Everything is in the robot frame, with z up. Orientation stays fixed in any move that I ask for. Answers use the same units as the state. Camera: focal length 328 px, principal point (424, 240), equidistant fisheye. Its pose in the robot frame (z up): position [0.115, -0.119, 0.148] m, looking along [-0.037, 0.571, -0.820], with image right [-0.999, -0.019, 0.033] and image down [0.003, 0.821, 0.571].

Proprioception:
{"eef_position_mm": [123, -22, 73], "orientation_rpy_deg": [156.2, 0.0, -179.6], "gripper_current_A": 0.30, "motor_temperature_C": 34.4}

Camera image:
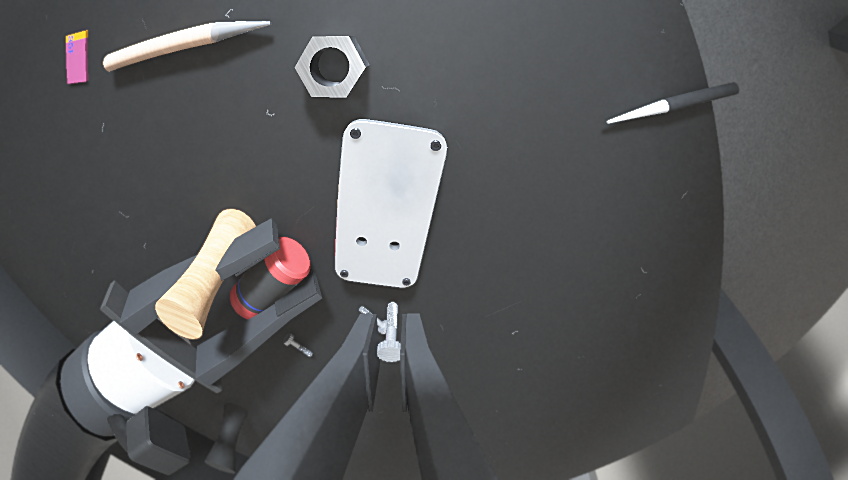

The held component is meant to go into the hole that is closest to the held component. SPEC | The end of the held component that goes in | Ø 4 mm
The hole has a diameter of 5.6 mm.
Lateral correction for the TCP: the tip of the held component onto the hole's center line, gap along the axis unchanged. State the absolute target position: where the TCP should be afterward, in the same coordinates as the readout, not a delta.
[124, -22, 73]
